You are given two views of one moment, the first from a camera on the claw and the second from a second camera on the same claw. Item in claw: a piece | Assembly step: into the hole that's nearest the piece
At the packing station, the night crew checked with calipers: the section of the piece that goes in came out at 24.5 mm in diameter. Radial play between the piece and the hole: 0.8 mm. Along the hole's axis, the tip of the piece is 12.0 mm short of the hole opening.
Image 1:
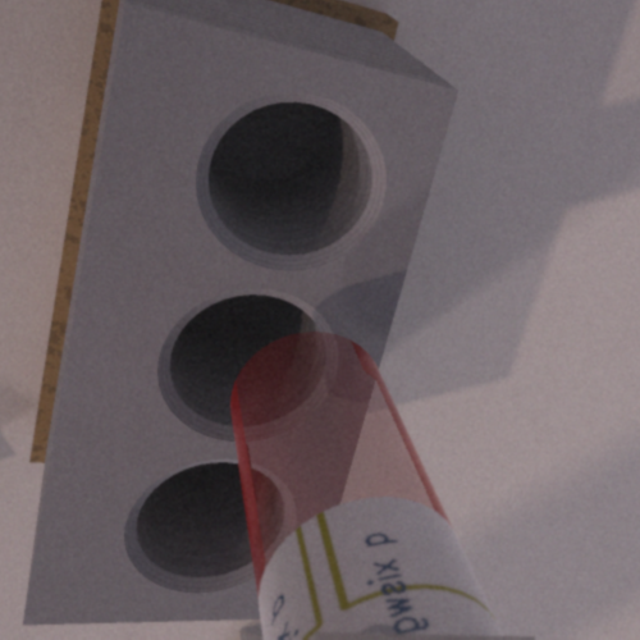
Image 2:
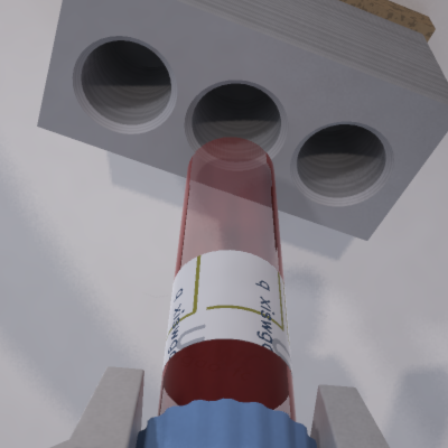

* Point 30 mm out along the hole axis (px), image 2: [230, 188]
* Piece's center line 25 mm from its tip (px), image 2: [229, 228]
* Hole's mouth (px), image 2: [235, 128]
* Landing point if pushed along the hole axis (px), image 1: [297, 362]
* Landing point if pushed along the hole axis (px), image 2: [232, 150]
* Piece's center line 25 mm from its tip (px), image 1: [333, 480]
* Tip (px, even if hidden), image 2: [230, 173]
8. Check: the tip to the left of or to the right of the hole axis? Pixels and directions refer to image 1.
Right
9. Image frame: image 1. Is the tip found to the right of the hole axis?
Yes
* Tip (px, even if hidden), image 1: [308, 396]
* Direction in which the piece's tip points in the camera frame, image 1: [-0.36, -0.38, 0.85]
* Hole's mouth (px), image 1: [251, 367]
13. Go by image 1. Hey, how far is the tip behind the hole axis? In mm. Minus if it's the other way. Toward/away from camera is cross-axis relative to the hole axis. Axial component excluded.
1.3
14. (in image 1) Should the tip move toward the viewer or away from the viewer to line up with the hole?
Toward
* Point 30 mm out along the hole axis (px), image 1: [274, 466]
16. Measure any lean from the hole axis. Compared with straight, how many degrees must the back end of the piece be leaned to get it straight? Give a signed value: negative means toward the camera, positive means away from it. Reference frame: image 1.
+3°
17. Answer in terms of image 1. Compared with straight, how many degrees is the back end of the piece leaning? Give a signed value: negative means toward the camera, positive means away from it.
-3°
